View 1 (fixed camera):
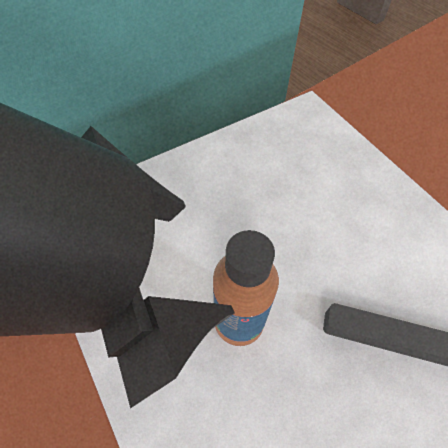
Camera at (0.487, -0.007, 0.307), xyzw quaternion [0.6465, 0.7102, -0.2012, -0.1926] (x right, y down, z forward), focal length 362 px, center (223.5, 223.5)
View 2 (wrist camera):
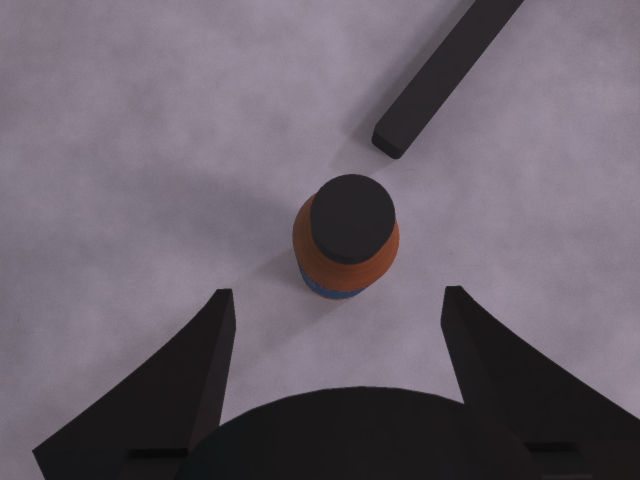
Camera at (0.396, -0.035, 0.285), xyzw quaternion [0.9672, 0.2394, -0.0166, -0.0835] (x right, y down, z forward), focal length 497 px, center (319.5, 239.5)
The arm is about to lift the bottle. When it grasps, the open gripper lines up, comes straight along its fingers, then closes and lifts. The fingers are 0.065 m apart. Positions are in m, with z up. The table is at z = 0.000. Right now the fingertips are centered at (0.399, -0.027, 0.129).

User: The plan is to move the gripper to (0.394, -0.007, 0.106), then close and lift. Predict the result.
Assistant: It's held firmly, and lifts cleanly.
